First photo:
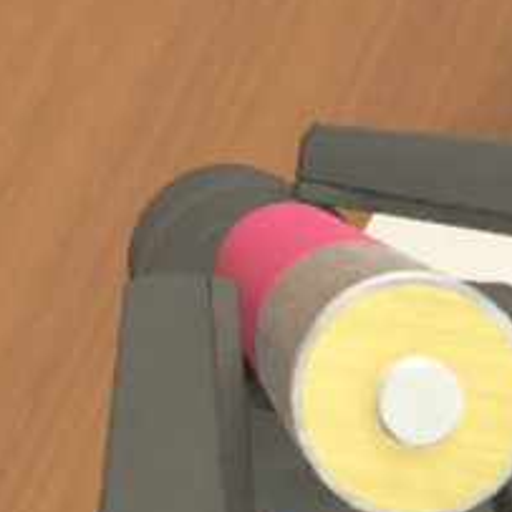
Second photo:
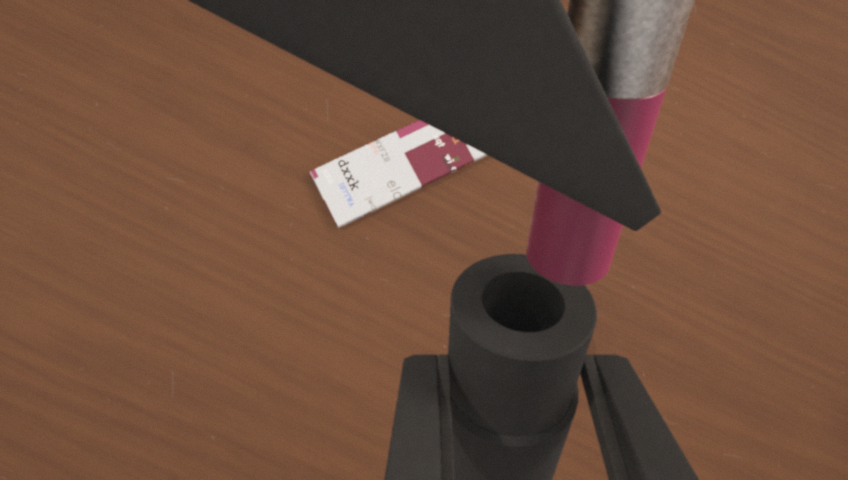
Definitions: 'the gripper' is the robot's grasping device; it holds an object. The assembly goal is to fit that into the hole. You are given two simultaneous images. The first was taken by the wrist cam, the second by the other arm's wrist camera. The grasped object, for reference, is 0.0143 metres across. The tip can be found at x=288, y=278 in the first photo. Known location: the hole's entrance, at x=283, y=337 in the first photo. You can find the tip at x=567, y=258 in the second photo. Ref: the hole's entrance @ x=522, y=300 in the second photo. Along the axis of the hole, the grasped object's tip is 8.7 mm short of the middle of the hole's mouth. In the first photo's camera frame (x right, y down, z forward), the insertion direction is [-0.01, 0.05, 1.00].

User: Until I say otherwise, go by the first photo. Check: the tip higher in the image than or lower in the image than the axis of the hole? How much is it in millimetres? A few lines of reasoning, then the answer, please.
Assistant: Tip at x=288, y=278, hole at x=283, y=337
Gap along the axis ≈ 8.7 mm
Pushed straight in, it lands at x=276, y=266
Its miss has a component of 71.2 px up in the image
Scale that way ≈ 9.94 px/mm
Offset = 71.2 / 9.94 = 7.2 mm
Final answer: 7.2 mm higher
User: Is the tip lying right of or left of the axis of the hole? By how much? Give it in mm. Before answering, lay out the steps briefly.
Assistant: Tip at x=288, y=278, hole at x=283, y=337
Gap along the axis ≈ 8.7 mm
Pushed straight in, it lands at x=276, y=266
Its miss has a component of 6.9 px left
Scale that way ≈ 9.84 px/mm
Offset = 6.9 / 9.84 = 0.7 mm
Final answer: 0.7 mm left
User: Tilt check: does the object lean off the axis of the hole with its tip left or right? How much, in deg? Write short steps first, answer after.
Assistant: Tip at x=288, y=278
50 mm back along its center line: x=414, y=399
If it were straight, that would be at x=414, y=399
The difference has a component of 0.0 px left
At about 17.49 px/mm, that's 0.0 / 17.49 = 0.0 mm
Its back end leans asin(0.0 / 50) = 0° that way
Final answer: 0 degrees
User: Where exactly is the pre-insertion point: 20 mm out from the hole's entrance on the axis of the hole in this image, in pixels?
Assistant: x=316, y=380
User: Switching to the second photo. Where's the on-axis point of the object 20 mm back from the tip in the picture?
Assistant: x=591, y=159
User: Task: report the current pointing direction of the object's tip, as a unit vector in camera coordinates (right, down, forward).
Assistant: [0.00, 0.76, 0.65]
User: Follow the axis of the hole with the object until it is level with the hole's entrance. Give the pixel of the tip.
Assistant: x=558, y=292
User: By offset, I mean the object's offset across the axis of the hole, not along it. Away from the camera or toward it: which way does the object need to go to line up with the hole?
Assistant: toward
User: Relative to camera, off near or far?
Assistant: Far
